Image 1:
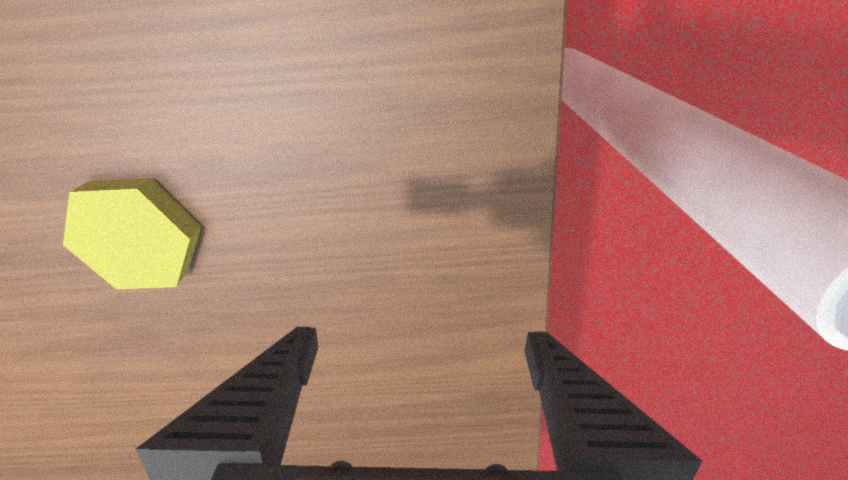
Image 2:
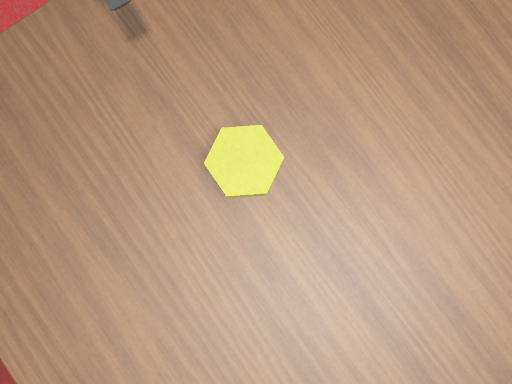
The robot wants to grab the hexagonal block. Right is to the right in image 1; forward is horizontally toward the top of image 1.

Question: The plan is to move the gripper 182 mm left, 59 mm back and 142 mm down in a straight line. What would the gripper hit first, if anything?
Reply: The hexagonal block
